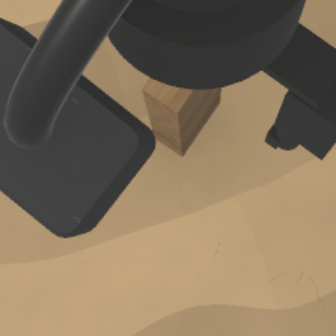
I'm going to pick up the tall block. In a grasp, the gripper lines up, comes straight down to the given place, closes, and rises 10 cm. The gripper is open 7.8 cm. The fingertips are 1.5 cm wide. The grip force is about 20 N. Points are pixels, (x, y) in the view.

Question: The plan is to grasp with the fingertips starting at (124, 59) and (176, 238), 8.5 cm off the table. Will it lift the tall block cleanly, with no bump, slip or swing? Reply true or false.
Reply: false
